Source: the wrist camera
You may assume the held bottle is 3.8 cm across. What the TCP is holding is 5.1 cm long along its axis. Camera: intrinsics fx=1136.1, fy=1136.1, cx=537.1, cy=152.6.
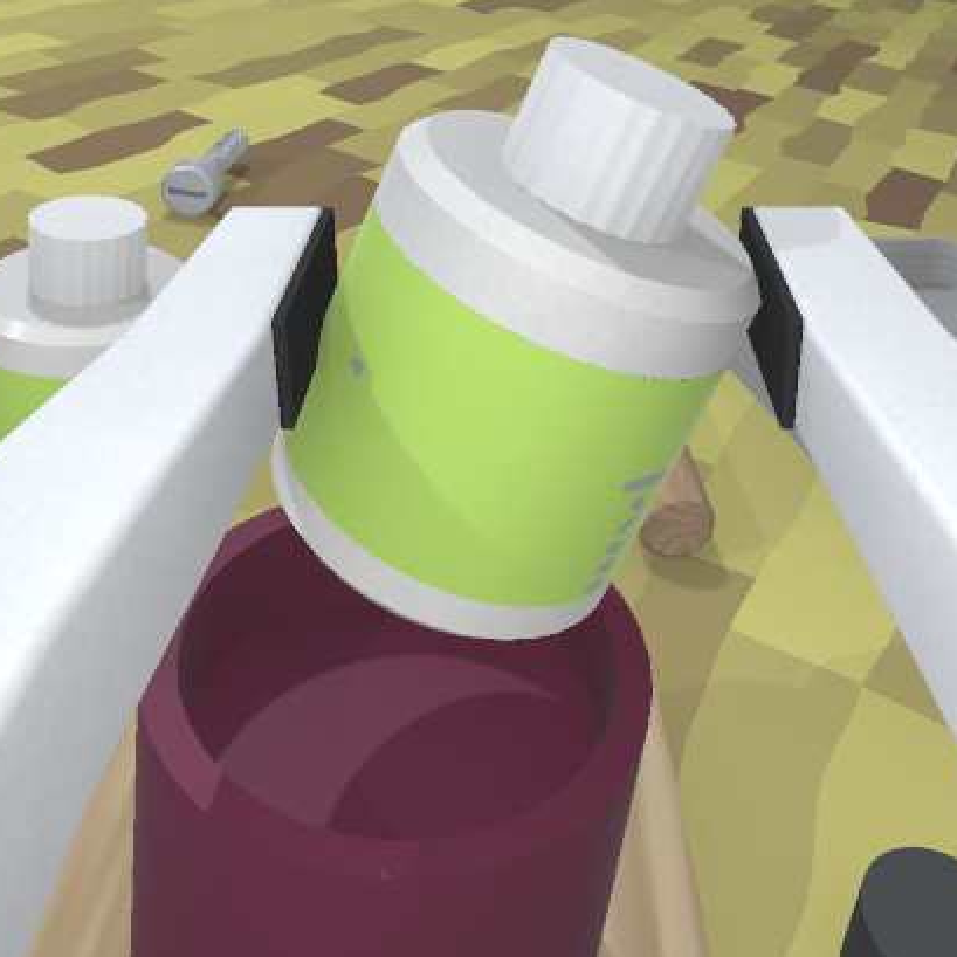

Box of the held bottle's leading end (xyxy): [284, 412, 584, 638]
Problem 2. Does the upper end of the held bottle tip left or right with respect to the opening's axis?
Right
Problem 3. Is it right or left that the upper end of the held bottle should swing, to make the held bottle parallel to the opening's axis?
Left
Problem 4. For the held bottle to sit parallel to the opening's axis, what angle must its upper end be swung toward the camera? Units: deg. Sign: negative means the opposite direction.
+1
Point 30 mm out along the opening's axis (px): [435, 392]
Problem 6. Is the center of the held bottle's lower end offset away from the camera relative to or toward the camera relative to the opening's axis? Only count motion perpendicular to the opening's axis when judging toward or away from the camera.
Away
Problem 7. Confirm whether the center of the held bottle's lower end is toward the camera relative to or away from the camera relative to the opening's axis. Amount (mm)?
Away, 7.2 mm
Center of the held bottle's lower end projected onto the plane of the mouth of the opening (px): [428, 596]
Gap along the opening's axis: 11.0 mm
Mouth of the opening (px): [403, 643]
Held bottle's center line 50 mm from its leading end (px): [637, 94]
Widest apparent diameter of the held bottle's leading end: 323 px
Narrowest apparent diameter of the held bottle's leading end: 193 px
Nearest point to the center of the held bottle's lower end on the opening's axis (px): [414, 556]
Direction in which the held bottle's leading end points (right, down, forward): [-0.40, 0.87, 0.29]
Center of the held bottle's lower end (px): [439, 512]
